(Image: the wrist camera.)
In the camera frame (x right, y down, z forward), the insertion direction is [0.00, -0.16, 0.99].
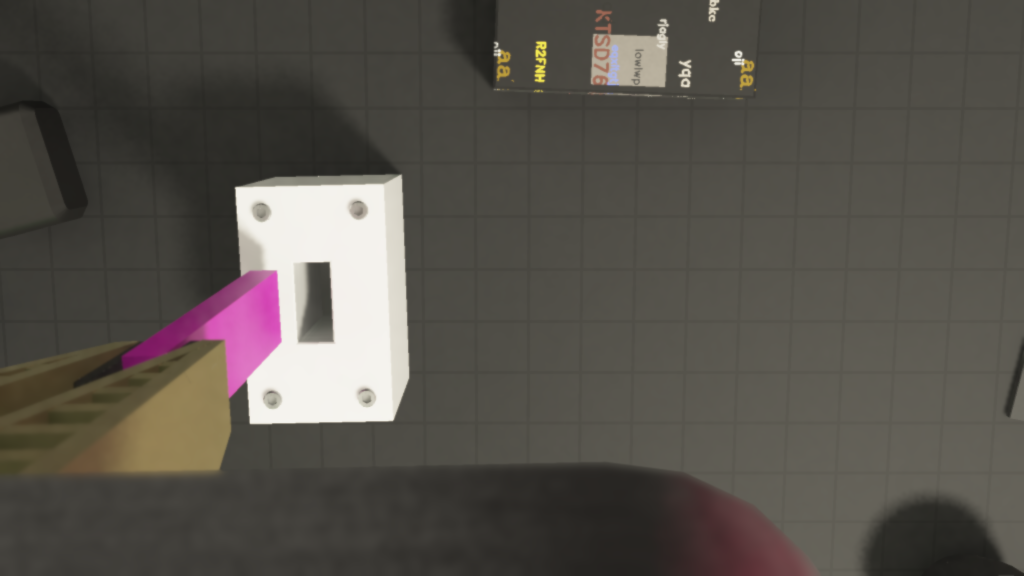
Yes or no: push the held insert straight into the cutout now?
No. Shift the held insert 8.8 mm right. Then guide it straight in.
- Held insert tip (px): (266, 306)
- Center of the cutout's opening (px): (313, 302)
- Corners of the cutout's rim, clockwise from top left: (292, 262), (329, 261), (333, 342), (297, 343)
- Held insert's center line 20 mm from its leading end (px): (242, 326)
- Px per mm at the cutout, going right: 4.6
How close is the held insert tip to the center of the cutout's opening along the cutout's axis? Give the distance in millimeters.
Can't tell exactly from nearly end-on: probably 0 to 11 mm. A side view would help.
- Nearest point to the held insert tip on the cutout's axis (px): (307, 308)
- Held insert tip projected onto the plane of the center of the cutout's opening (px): (273, 301)
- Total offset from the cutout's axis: 8.8 mm
